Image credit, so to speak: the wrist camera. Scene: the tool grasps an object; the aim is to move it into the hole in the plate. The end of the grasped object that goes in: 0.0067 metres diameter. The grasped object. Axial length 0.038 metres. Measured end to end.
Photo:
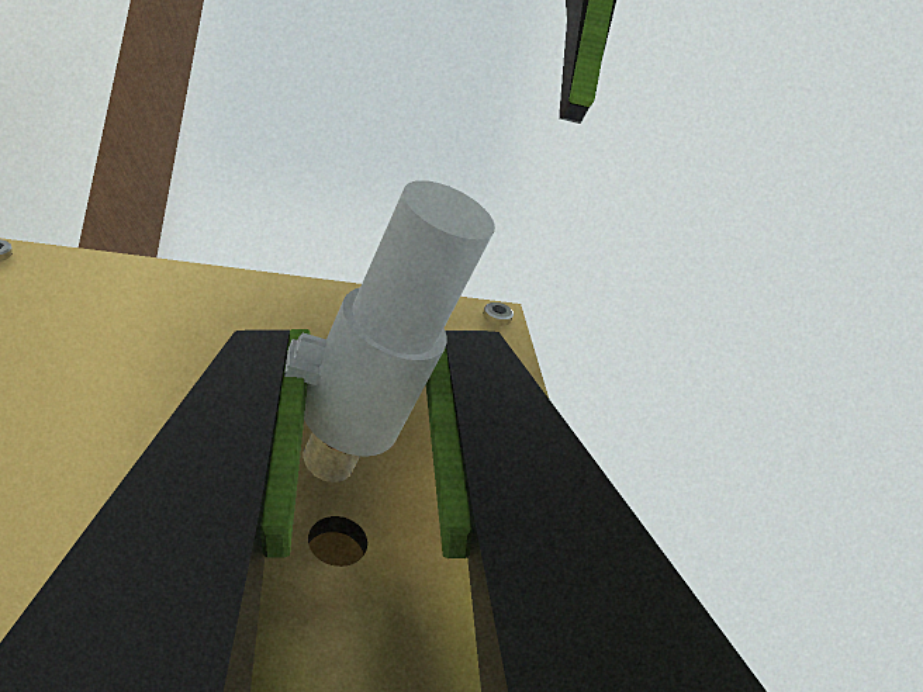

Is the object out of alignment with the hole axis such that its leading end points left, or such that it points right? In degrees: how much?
Left, 12°
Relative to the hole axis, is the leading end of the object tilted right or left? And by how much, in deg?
Left, 12°
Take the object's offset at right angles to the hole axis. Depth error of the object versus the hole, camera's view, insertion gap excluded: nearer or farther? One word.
farther
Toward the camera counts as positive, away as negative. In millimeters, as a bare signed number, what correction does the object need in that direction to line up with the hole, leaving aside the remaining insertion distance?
4.6
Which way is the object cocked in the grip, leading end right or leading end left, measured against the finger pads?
Left
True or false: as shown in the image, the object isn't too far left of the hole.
False
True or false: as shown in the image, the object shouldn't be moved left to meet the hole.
True
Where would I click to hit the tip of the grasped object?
[327, 461]
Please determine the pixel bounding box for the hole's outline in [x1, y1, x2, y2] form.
[307, 516, 367, 566]
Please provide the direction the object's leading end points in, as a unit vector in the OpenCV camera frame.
[-0.34, 0.80, 0.49]
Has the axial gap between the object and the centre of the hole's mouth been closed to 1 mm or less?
No
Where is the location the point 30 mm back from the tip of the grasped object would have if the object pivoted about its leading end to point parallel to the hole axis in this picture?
[361, 259]
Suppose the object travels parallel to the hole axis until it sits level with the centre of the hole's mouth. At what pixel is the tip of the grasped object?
[319, 507]
